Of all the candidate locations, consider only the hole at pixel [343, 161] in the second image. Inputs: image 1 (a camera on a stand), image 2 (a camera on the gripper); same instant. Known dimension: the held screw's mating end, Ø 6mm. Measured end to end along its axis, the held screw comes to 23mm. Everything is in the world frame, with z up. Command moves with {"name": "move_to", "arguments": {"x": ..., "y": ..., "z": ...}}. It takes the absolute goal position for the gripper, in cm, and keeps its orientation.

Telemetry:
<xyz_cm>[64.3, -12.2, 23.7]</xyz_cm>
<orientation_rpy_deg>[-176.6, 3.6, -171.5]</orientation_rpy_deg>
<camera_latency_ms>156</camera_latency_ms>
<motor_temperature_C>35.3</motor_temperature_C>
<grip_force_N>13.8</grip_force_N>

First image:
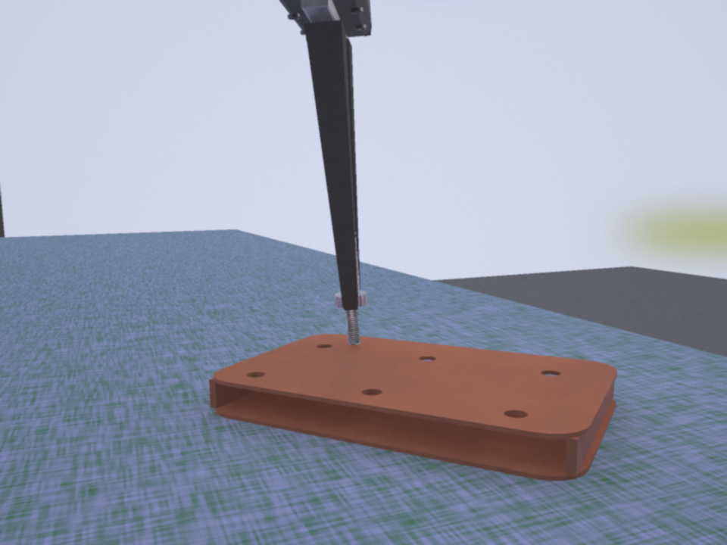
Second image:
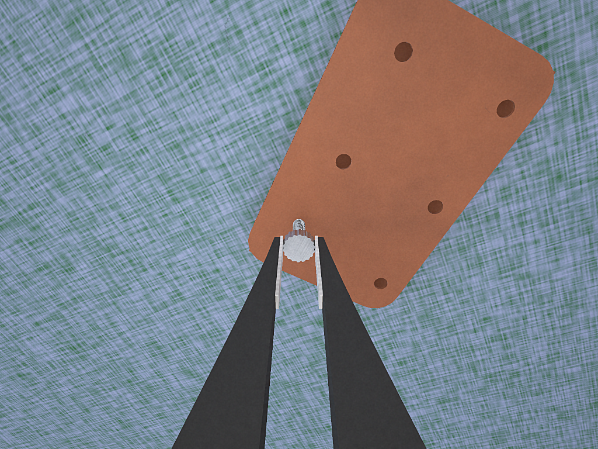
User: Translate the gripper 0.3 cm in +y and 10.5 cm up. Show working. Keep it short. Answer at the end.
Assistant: Now at [64.3, -12.2, 23.7]
Move by [0.0, 0.3, 10.5]
x: 64.3 + 0.0 = 64.3
y: -12.2 + 0.3 = -11.9
z: 23.7 + 10.5 = 34.2
So: {"name": "move_to", "arguments": {"x": 64.3, "y": -11.9, "z": 34.2}}

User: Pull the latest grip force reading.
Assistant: 13.8 N
